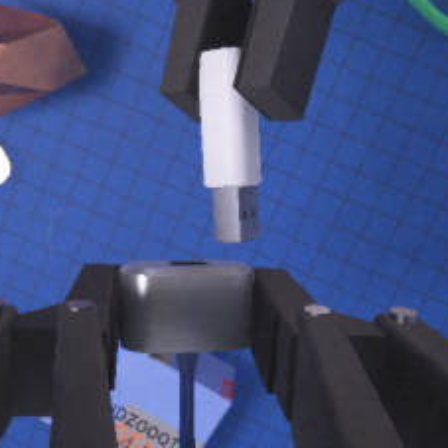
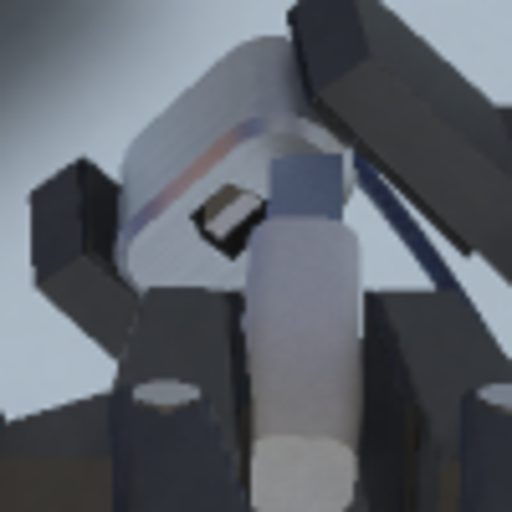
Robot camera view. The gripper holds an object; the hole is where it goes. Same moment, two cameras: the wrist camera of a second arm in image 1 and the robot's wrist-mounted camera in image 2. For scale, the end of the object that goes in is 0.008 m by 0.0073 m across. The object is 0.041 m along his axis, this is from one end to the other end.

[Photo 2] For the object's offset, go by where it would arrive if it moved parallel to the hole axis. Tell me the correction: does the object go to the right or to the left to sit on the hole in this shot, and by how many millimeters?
To the left, 7.5 millimeters
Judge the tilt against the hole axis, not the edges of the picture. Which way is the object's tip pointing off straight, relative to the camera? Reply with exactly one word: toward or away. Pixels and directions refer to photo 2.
toward
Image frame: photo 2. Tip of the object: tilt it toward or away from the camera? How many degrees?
Away, 3°
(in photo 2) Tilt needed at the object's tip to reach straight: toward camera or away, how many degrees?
Away, 3°
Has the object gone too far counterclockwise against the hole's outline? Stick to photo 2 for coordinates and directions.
Yes
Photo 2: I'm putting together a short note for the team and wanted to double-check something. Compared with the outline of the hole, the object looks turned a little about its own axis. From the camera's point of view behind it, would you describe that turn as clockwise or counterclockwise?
Counterclockwise
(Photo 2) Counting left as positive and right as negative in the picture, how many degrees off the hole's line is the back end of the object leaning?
3°
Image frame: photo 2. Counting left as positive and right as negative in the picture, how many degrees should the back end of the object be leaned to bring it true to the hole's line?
-3°
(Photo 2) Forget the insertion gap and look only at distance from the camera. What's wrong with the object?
Too close to the camera.
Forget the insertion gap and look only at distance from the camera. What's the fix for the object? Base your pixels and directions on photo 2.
Move it away from the camera.
